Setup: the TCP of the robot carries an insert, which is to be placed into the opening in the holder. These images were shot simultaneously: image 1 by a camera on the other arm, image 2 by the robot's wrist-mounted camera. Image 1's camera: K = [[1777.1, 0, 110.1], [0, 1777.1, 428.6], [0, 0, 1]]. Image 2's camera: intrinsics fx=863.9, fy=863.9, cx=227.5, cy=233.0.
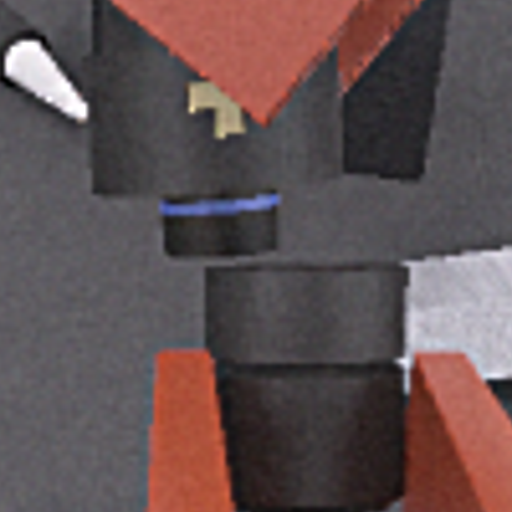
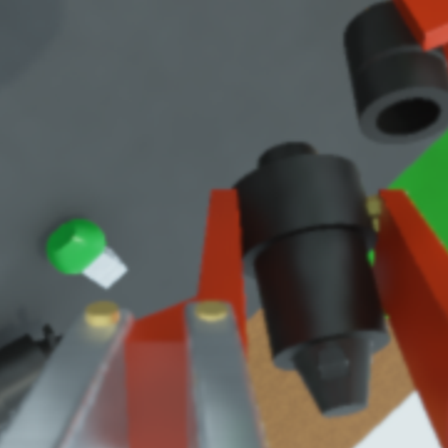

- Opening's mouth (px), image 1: (305,267)
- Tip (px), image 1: (222,252)
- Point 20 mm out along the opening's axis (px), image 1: (305,62)
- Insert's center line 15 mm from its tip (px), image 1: (213,119)
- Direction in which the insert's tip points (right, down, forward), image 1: [0.08, 0.98, 0.20]
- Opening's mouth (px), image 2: (408,117)
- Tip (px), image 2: (286,157)
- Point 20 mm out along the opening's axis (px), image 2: (427,201)
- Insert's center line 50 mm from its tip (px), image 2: (338,382)
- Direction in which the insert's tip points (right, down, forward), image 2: [-0.17, -0.90, 0.41]
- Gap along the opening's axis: 1 mm
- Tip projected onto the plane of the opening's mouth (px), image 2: (286,154)
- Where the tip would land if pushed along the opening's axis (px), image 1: (222,258)
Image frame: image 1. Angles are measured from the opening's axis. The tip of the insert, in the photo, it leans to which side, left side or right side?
right
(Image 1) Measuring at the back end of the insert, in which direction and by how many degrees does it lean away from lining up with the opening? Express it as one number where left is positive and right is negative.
+3°
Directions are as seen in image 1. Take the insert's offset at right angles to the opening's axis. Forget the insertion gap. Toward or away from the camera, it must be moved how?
Toward the camera
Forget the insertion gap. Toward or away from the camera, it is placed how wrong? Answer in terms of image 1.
Too far away from the camera
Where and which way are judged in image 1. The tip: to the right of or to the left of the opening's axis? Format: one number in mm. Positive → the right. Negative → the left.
-9
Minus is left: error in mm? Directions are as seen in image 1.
-9 mm
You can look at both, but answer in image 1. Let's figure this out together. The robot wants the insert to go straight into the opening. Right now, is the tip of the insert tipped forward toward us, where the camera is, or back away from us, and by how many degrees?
Back away from us, 5 degrees.
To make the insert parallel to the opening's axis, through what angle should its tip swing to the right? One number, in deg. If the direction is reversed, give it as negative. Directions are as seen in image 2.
4
